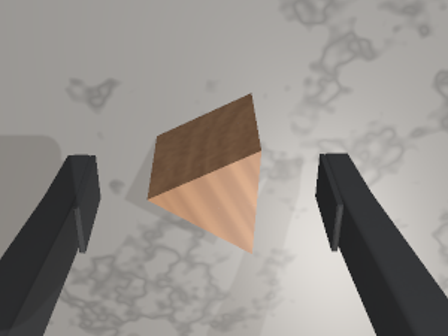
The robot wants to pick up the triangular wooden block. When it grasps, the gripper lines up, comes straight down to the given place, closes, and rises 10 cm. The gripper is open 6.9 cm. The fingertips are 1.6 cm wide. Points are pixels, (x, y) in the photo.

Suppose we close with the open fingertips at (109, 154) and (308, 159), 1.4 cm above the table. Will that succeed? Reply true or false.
true
